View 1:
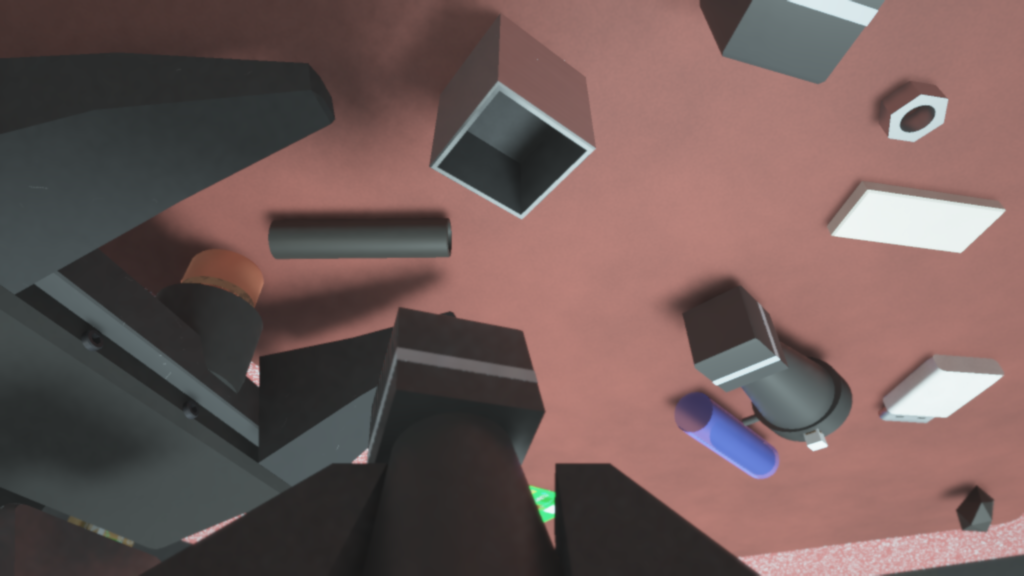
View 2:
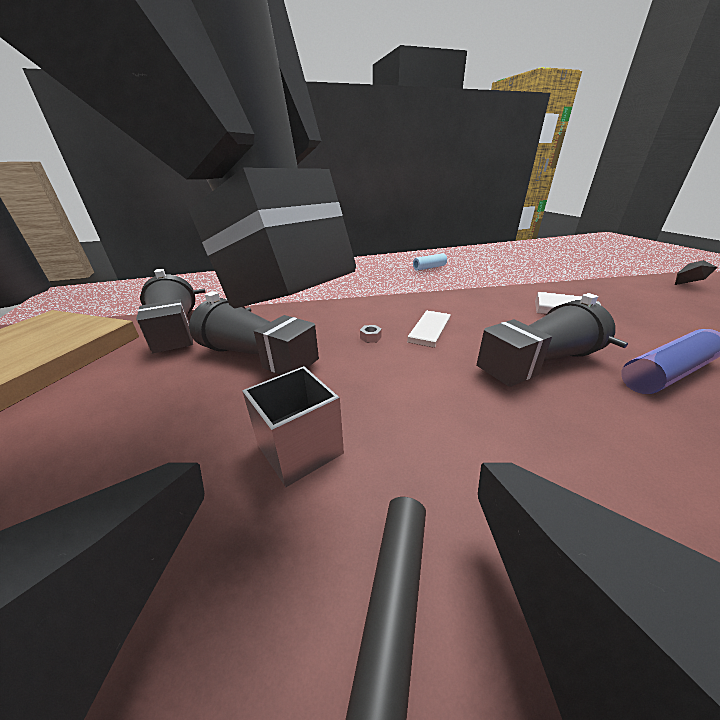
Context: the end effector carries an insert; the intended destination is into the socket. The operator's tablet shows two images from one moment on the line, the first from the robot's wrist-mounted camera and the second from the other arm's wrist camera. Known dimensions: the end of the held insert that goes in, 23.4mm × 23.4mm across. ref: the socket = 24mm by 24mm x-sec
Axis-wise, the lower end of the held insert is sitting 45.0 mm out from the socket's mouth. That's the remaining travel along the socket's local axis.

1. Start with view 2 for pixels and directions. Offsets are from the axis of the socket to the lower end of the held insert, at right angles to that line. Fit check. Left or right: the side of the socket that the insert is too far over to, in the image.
Right
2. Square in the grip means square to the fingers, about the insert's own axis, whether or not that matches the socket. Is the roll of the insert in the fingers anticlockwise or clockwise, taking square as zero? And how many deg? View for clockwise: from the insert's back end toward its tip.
Clockwise, 19 degrees
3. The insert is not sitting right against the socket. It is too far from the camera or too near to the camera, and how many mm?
Too near to the camera, by 18.1 mm.
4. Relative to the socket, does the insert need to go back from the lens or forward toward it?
Back from the lens, 18.1 mm.
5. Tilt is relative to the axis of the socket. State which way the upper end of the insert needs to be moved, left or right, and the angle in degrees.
Right, 11 degrees
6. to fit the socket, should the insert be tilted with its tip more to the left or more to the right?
left
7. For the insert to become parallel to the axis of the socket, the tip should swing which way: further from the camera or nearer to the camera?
Further
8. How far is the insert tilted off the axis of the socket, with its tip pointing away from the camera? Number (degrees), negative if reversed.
-17
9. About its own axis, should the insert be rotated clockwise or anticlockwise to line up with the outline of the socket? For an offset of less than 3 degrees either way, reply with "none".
Clockwise
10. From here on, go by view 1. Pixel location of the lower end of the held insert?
(445, 365)
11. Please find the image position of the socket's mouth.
(511, 158)
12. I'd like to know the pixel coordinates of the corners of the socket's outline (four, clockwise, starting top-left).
(499, 90), (587, 150), (521, 215), (436, 167)
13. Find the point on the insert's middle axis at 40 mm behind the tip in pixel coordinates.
(460, 549)
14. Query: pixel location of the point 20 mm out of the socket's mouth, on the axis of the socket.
(510, 220)
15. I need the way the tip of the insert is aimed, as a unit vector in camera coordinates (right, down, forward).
[-0.15, -0.51, 0.85]
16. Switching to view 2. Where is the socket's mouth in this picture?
(289, 393)
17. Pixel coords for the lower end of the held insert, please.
(295, 290)
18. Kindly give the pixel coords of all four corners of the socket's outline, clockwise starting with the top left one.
(246, 390), (303, 368), (334, 396), (273, 425)
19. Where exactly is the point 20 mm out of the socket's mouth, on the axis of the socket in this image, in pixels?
(281, 346)
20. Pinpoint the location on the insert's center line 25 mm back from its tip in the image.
(256, 180)
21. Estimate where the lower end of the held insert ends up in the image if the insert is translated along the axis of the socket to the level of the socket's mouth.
(313, 422)
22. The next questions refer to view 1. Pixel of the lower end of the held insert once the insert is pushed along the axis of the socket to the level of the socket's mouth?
(460, 208)
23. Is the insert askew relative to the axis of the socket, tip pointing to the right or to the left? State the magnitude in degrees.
Left, 7 degrees
